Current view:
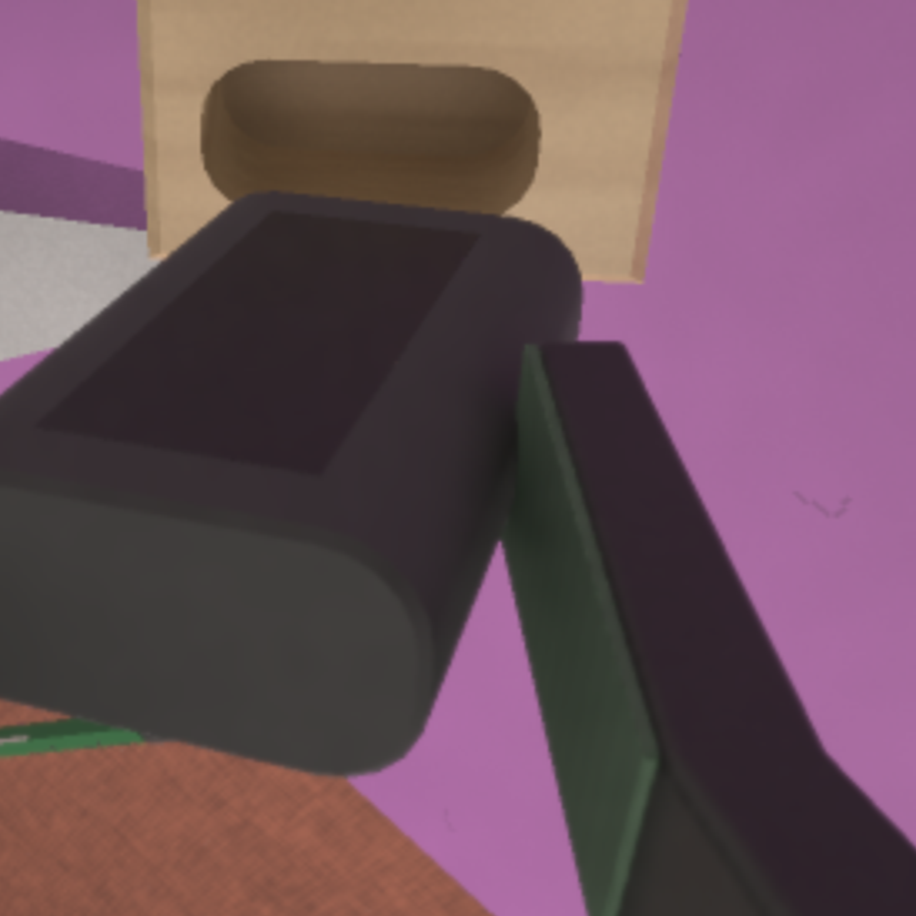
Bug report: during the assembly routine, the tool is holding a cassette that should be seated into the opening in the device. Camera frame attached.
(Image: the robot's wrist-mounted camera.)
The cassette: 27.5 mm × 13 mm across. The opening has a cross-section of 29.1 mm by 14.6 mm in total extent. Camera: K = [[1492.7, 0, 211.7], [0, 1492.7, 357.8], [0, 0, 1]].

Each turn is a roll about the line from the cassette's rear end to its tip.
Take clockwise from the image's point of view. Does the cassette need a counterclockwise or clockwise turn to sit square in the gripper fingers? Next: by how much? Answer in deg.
counterclockwise, 1.5°

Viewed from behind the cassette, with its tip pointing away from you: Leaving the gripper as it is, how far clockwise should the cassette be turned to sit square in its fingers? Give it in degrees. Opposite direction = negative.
-1.5

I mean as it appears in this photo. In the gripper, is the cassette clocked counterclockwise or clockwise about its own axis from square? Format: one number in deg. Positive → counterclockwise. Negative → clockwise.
-1.5
